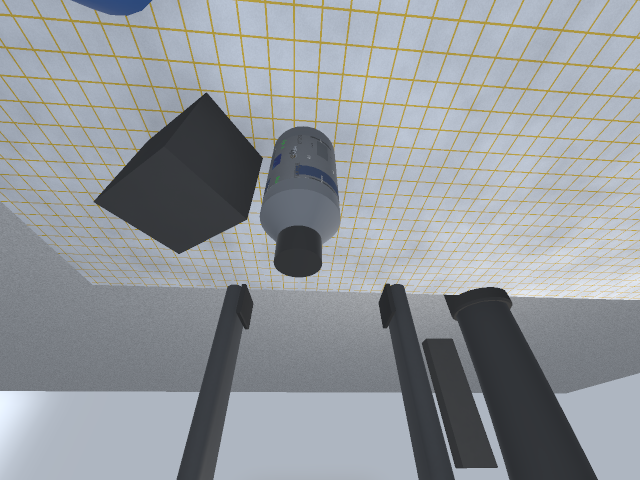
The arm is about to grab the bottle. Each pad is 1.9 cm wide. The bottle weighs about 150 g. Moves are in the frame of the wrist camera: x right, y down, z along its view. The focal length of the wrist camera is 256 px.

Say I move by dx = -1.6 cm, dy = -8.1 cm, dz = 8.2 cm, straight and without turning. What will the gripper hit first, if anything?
The block

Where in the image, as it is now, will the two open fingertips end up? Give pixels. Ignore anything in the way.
(258, 174) and (339, 174)
